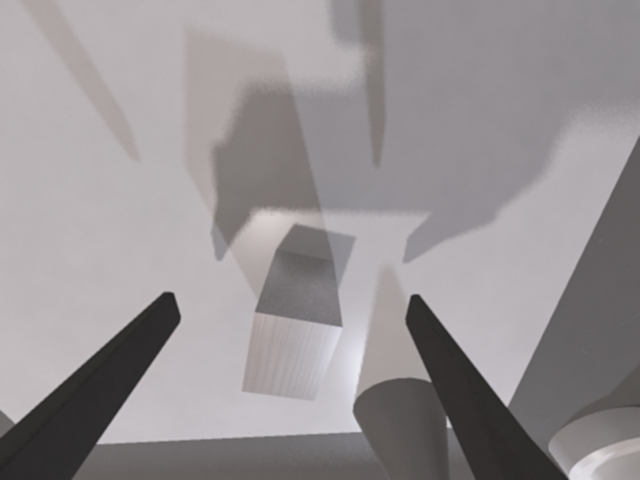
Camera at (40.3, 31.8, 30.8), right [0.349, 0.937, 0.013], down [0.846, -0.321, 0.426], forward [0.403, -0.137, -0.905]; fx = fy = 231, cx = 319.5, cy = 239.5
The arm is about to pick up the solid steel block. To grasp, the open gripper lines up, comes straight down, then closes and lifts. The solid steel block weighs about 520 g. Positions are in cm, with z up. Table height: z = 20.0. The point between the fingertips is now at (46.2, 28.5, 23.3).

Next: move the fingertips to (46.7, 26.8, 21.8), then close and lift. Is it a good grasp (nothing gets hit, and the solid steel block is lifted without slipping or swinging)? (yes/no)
yes

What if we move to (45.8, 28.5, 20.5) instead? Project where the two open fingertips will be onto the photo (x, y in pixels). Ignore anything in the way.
(202, 262) and (387, 265)

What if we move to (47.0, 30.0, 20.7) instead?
(239, 275) and (421, 277)
